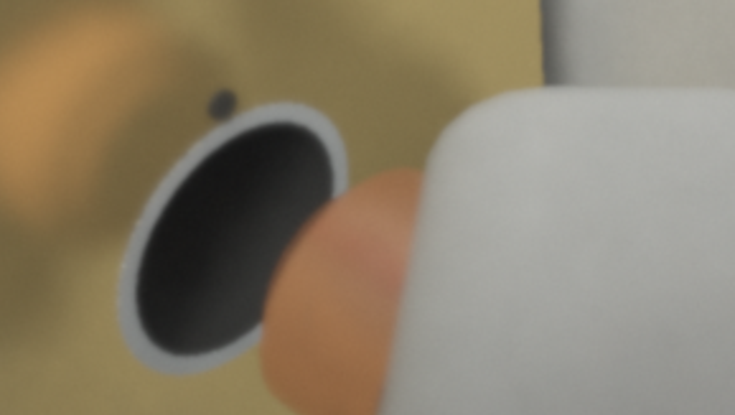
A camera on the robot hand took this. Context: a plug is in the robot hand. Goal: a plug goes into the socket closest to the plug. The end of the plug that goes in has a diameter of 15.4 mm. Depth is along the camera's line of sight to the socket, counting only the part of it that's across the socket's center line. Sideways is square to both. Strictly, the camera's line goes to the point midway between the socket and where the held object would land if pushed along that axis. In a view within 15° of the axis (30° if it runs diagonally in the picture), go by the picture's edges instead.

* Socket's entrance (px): (240, 237)
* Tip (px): (334, 269)
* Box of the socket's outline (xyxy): [134, 121, 334, 356]
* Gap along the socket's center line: 8.6 mm
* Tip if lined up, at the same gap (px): (330, 297)
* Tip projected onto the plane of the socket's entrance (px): (243, 211)

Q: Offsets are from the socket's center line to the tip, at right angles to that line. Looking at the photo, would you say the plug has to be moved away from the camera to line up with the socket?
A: Yes

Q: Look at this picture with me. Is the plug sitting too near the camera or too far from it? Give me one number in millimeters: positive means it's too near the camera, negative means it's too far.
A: +1.3 mm

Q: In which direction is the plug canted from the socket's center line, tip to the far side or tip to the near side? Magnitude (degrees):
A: Near side, 1 degree

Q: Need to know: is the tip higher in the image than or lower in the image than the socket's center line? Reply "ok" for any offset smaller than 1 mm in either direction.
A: Higher

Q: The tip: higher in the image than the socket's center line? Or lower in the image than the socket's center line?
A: Higher
